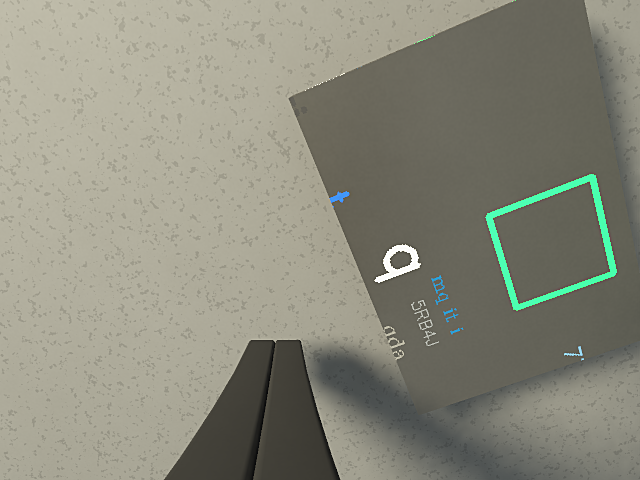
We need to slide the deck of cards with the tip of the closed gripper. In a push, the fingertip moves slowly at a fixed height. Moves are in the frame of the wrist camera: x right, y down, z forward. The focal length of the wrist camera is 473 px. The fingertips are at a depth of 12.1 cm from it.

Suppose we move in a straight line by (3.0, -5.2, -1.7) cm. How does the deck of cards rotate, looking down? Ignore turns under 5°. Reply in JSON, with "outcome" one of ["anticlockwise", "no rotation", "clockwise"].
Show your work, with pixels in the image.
The push goes from (276, 357) to (406, 142).
In the image, it goes mostly up.
The center of mass is at (474, 217). Projected to the push's height, it's at (480, 222).
The push's line passes left of the center of mass.
Pushing up, left of the center of mass, turns it clockwise.
Answer: {"outcome": "clockwise"}
